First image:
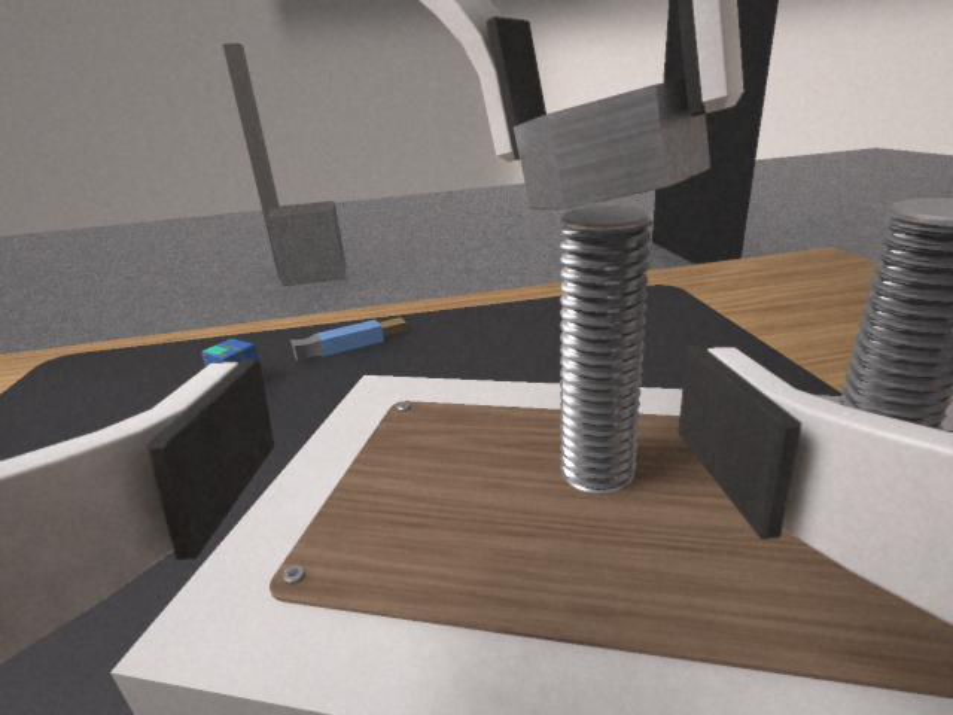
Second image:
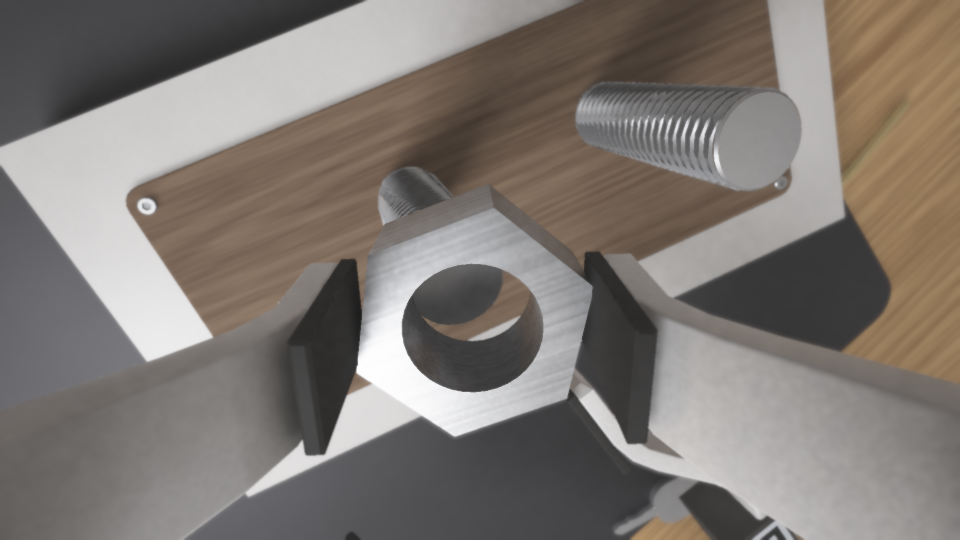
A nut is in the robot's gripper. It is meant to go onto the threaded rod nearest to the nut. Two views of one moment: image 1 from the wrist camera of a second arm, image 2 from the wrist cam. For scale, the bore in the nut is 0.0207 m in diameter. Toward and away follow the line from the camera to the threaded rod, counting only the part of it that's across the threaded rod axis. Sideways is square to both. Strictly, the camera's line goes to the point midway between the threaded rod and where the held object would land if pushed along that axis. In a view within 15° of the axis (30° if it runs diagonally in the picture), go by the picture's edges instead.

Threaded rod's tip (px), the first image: (605, 214)
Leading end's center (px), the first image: (616, 189)
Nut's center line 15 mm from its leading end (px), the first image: (604, 113)
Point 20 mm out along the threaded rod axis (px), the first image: (608, 112)
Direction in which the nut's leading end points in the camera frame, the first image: [0.23, 0.91, 0.34]
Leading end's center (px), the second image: (471, 287)
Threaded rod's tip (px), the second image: (454, 279)
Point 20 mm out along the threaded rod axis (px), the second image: (479, 325)
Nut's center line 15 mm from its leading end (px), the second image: (472, 324)
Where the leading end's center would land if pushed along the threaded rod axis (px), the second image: (465, 277)
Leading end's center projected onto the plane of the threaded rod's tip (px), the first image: (615, 214)

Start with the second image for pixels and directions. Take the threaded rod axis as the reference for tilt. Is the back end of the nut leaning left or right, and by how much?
Left, 11°

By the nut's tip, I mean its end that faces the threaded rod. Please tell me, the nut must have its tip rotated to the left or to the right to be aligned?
To the left.

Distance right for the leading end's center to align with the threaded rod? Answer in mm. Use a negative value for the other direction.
-2.0

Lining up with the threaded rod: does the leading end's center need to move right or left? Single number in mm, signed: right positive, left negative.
-2.0
